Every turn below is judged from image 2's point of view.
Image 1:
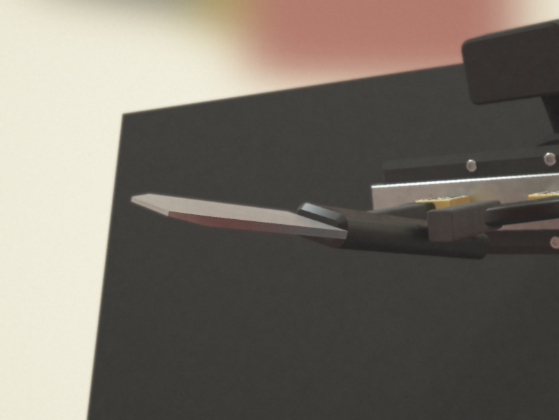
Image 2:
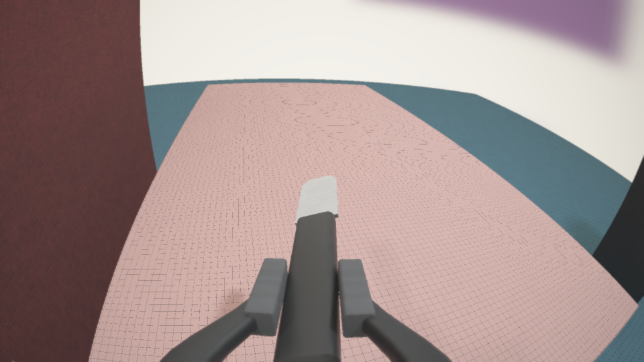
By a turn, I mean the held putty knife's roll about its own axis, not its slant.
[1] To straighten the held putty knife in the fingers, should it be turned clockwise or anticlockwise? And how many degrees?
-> Clockwise, 16°

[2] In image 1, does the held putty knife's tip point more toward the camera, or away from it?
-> Toward

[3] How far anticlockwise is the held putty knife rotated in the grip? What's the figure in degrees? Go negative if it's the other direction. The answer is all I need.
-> 16
